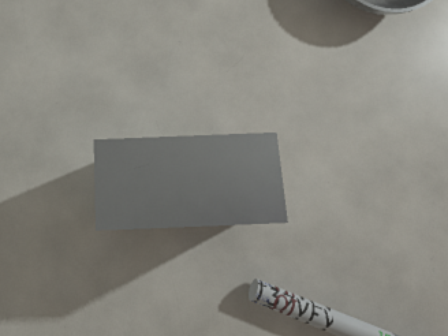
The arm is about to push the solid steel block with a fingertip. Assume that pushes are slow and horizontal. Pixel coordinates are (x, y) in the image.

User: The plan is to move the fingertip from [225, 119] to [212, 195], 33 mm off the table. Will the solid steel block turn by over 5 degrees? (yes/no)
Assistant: yes
